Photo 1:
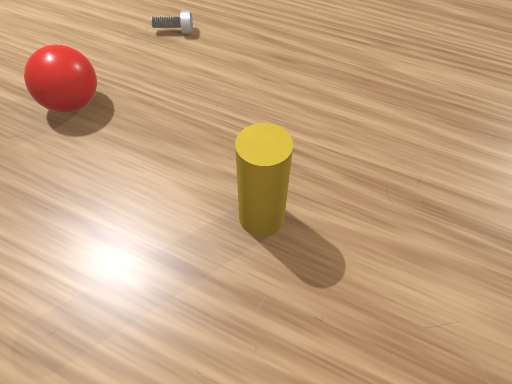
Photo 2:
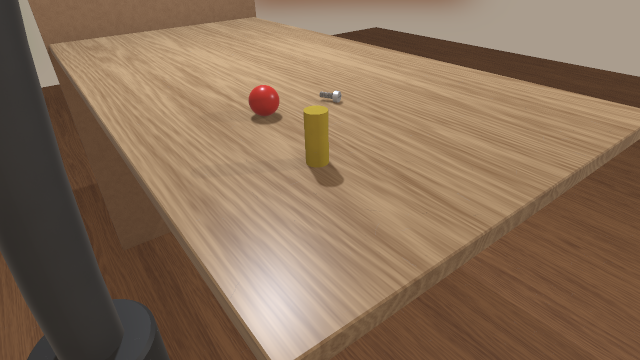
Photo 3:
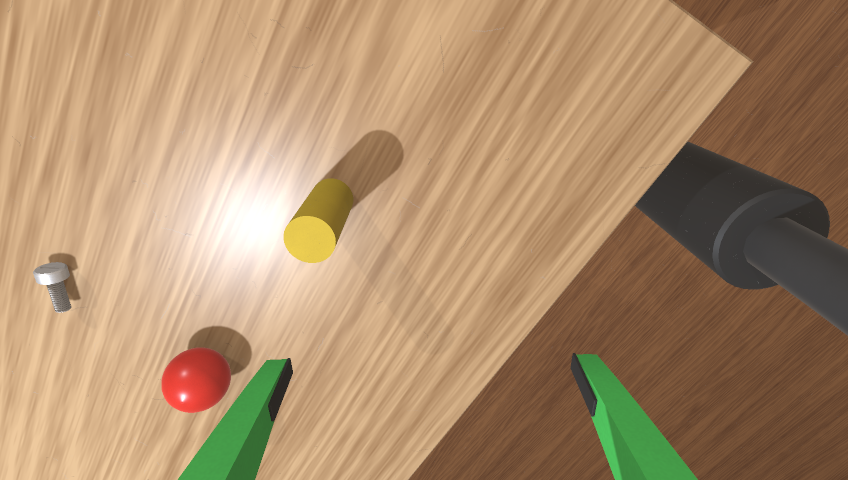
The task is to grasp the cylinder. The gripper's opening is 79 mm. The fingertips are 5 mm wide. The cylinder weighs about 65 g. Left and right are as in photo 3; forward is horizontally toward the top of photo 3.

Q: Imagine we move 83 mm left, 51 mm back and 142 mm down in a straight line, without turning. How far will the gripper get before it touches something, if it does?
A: All the way
